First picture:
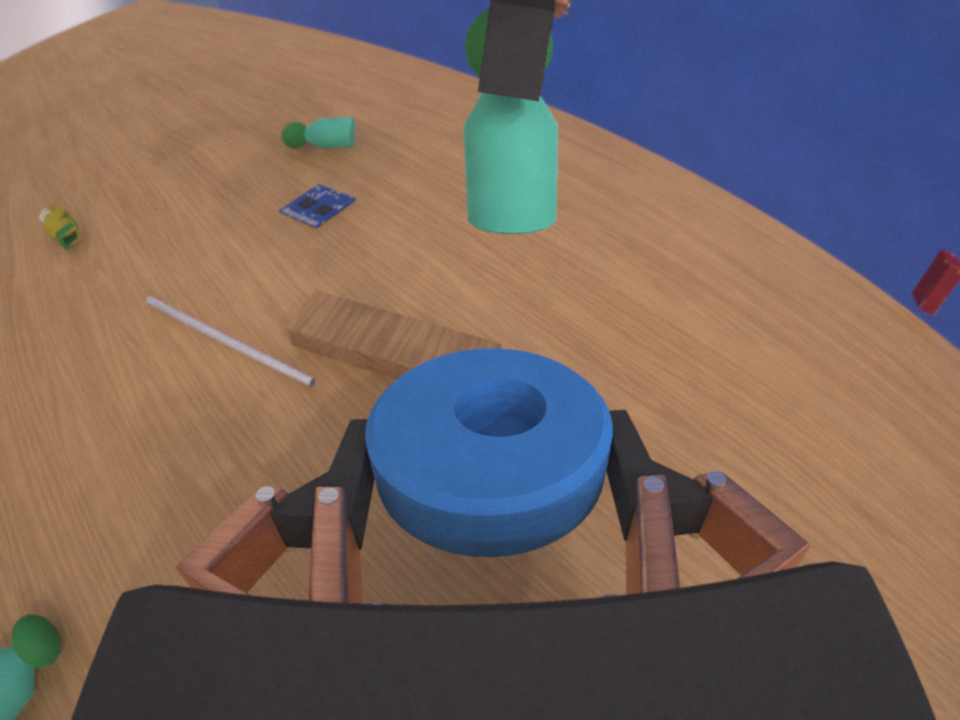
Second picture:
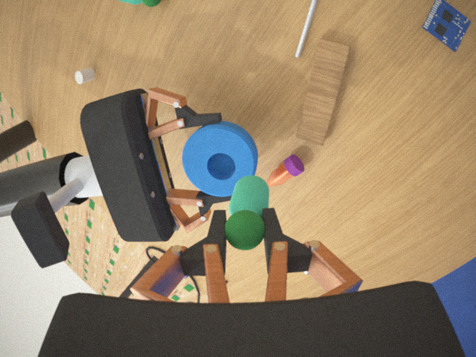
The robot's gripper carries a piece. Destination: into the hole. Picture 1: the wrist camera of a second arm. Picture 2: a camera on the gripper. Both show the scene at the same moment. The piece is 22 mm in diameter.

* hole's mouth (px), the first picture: (500, 405)
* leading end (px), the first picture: (512, 219)
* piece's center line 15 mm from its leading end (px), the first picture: (511, 160)
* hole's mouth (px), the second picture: (221, 166)
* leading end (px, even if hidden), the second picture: (251, 191)
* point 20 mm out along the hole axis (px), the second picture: (215, 177)
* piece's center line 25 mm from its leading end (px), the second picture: (248, 211)
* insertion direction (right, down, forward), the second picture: [0.13, -0.40, 0.91]
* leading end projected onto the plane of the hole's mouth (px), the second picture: (255, 168)
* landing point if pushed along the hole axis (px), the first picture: (512, 345)
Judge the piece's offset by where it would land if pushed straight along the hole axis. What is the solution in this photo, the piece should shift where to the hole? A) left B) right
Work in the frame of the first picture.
A
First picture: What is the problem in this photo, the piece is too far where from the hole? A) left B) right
B
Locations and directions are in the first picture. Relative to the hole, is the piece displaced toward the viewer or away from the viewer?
Away from the viewer
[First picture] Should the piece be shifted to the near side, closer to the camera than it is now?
Yes
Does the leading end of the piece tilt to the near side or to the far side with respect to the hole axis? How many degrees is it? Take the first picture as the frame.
0 deg
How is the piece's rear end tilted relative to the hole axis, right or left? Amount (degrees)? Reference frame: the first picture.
0 deg
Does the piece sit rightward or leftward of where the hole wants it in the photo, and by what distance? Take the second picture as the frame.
Rightward, 25.5 mm
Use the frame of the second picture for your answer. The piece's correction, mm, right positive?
-25.5 mm
